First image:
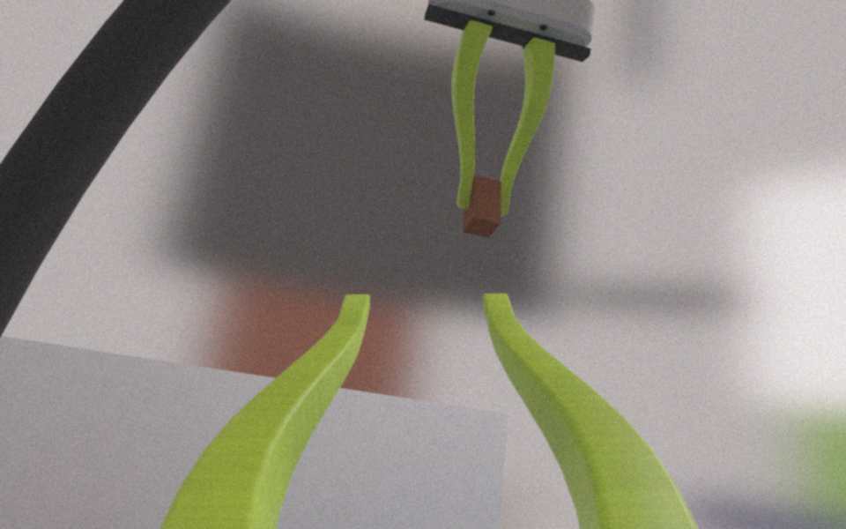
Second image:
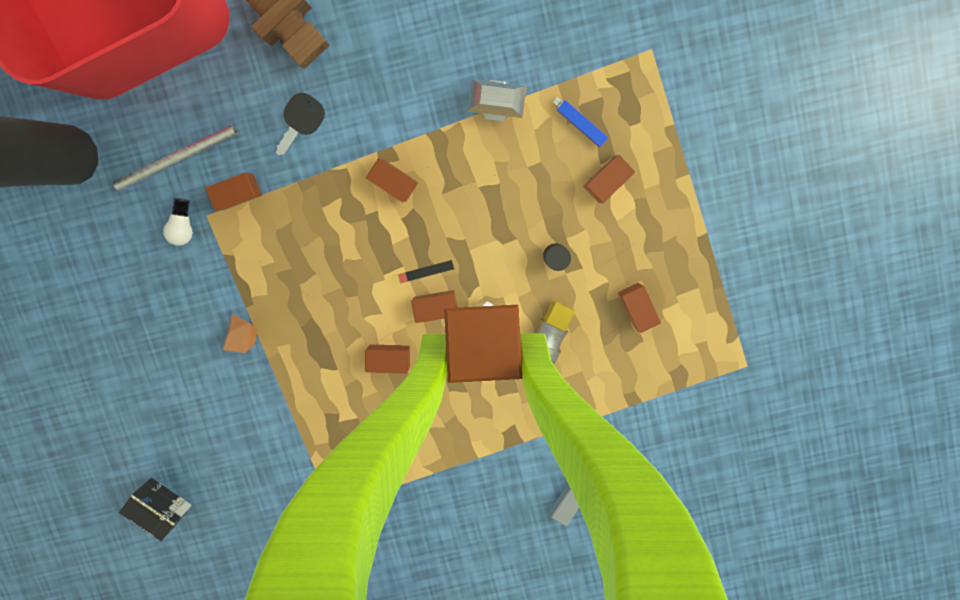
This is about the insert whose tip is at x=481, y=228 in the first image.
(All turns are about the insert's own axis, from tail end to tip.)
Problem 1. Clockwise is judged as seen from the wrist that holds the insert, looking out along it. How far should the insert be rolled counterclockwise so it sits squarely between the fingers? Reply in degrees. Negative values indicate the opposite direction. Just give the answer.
-3
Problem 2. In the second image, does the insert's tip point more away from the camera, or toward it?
Away
